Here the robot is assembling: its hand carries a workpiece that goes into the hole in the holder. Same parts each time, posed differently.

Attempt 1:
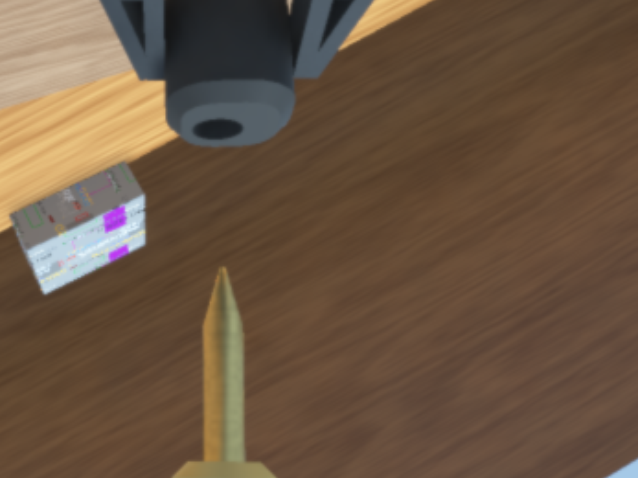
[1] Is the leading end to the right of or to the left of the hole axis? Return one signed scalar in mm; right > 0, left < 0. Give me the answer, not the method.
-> -0.1
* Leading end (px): [222, 267]
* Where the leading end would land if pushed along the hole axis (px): [216, 125]
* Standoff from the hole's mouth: 21.0 mm

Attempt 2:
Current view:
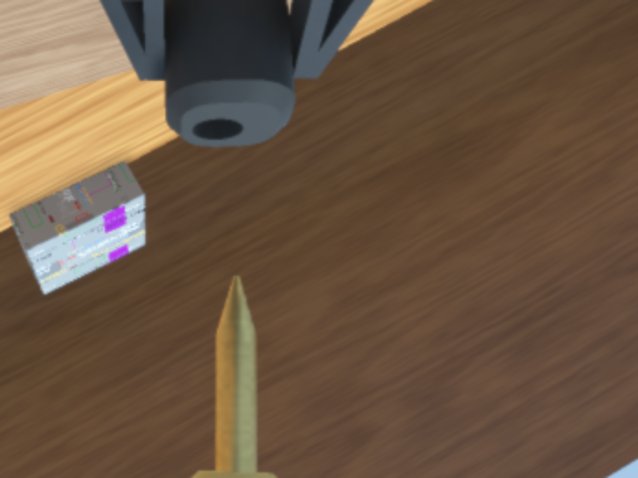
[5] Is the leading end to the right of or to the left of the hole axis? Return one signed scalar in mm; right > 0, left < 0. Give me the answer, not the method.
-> 1.8
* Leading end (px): [236, 275]
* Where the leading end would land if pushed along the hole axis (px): [229, 124]
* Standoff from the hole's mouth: 22.3 mm

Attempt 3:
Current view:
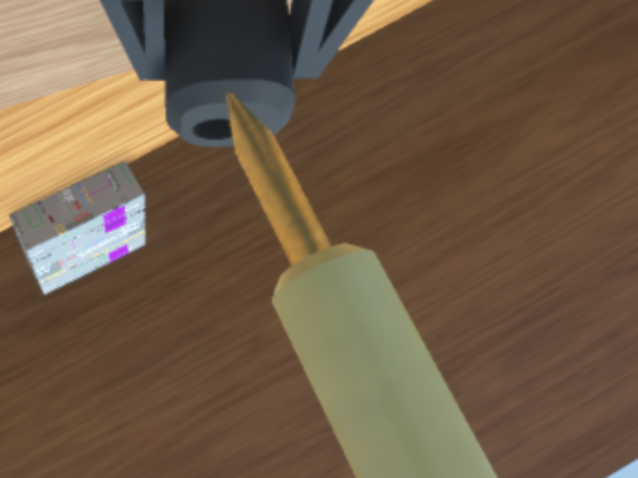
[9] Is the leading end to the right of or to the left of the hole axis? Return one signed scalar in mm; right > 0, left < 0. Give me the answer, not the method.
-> 1.7
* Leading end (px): [228, 93]
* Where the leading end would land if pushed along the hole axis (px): [228, 91]
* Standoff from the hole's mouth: 0.3 mm

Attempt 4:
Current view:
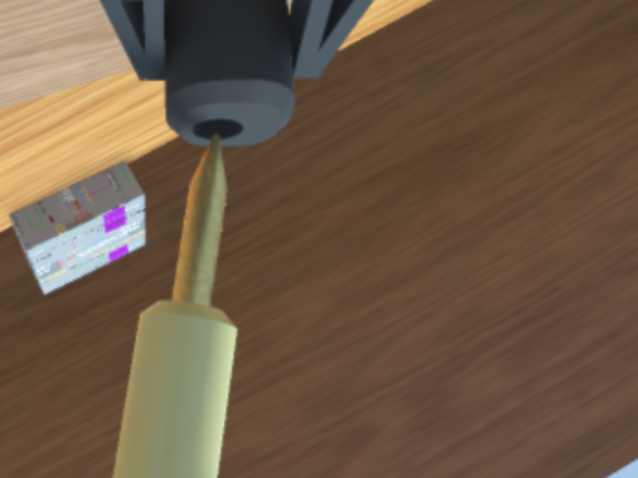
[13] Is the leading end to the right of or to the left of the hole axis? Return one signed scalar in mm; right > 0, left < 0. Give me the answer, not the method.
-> -0.2
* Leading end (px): [216, 134]
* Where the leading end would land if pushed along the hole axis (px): [216, 125]
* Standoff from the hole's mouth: 1.4 mm

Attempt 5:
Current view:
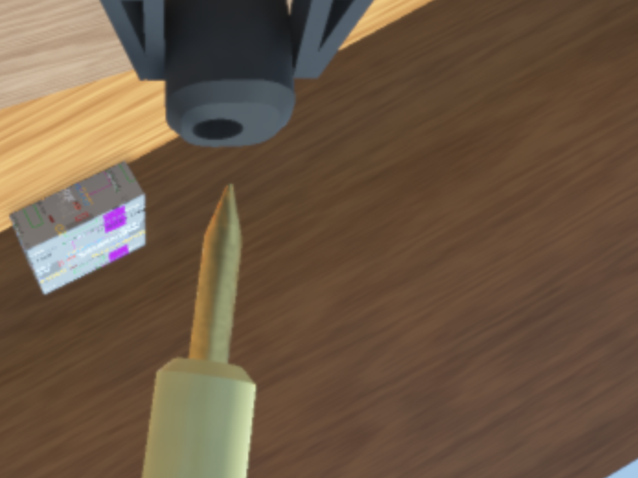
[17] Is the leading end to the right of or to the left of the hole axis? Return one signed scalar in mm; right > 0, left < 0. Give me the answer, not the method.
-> 1.4
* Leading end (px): [229, 184]
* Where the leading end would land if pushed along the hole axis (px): [227, 127]
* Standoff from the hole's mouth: 8.8 mm

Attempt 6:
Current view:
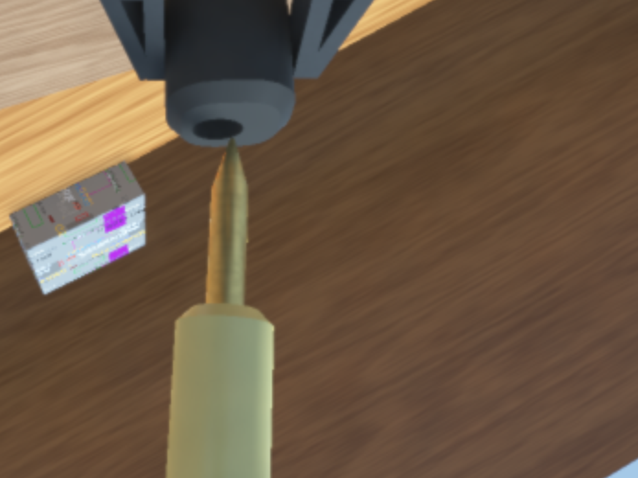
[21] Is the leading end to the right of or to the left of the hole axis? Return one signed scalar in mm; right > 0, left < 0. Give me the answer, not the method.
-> 2.1
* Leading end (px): [232, 139]
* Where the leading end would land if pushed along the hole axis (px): [231, 130]
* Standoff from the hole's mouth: 1.4 mm

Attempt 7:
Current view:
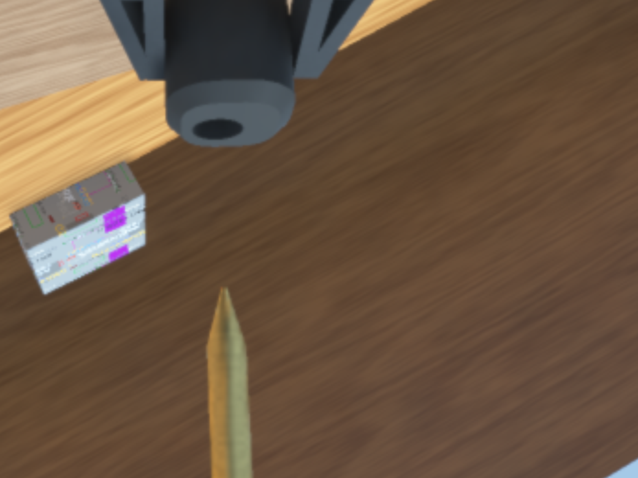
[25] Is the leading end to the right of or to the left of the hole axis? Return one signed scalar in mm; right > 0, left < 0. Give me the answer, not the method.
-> 0.0
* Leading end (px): [224, 288]
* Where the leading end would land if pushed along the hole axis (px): [217, 129]
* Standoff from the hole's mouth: 23.6 mm
